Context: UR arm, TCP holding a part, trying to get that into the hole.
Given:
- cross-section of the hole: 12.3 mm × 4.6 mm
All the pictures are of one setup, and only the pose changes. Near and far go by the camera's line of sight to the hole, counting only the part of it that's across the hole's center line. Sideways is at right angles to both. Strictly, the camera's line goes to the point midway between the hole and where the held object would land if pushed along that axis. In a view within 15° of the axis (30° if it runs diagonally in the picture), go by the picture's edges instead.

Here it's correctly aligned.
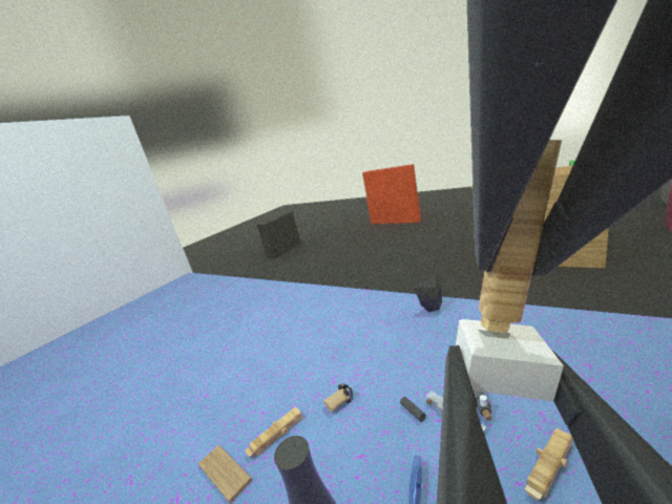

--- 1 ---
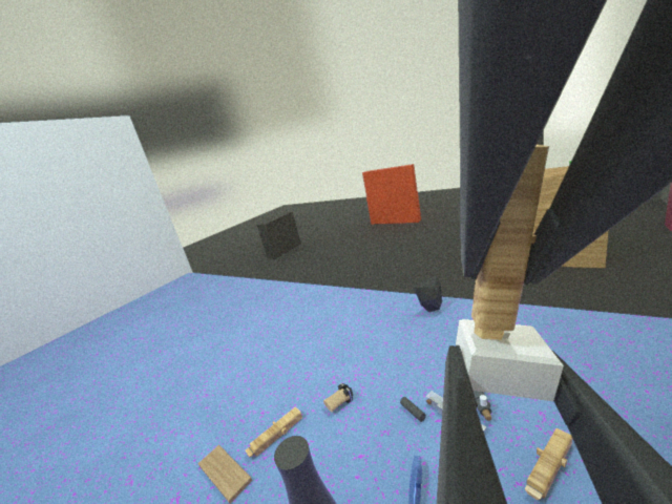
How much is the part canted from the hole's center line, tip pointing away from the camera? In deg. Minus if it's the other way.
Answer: 3
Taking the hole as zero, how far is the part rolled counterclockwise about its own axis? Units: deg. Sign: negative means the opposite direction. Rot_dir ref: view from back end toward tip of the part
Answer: 1
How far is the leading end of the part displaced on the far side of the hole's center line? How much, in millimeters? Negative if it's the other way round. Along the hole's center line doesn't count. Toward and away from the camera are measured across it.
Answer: -3
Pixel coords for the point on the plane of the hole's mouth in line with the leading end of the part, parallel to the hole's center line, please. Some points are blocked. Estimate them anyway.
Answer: x=489, y=337
